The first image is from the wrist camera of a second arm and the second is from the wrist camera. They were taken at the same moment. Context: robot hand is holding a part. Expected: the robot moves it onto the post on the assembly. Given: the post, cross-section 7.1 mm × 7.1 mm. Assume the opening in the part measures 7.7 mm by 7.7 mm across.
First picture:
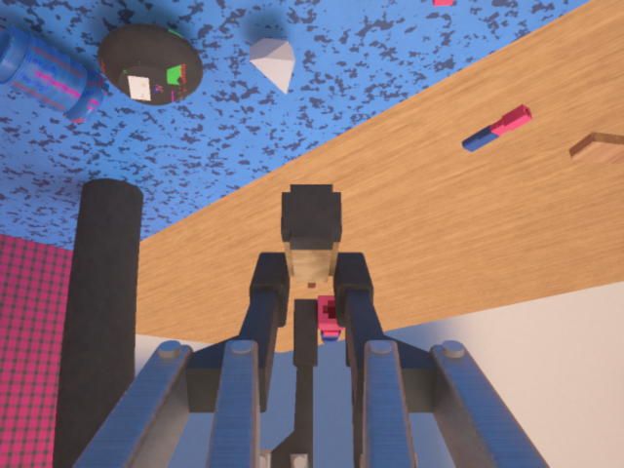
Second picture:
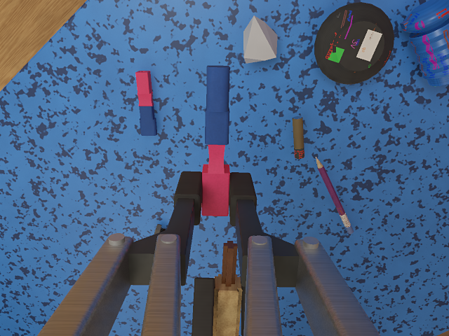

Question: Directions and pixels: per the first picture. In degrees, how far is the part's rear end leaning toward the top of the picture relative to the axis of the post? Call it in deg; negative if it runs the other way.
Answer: 2
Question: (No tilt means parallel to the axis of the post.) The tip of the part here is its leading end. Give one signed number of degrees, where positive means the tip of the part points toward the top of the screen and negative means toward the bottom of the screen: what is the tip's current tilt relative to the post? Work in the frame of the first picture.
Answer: -2
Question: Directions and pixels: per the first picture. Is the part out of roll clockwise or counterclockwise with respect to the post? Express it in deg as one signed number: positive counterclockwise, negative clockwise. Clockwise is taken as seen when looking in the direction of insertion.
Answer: 0
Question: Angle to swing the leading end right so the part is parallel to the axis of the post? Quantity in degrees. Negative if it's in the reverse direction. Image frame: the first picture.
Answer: 1
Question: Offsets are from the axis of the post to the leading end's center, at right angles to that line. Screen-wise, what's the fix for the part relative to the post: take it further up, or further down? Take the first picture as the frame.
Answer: Take it further up on the screen.
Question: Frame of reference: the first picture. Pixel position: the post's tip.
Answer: (311, 279)
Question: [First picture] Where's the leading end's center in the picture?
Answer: (332, 309)
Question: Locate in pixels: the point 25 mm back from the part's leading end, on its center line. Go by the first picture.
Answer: (330, 318)
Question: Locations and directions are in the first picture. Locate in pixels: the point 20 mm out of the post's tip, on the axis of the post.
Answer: (311, 290)
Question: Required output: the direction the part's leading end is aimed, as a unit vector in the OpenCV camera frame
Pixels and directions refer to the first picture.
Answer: [-0.02, -0.31, -0.95]
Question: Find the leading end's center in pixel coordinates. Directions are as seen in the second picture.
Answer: (215, 210)
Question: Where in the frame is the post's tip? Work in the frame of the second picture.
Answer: (230, 244)
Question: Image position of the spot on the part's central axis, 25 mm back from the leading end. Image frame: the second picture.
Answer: (216, 159)
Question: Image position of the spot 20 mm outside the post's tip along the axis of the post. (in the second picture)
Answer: (232, 209)
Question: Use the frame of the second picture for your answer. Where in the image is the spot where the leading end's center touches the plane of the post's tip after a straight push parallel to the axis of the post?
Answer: (213, 252)
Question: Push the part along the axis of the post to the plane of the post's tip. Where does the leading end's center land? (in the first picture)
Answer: (334, 297)
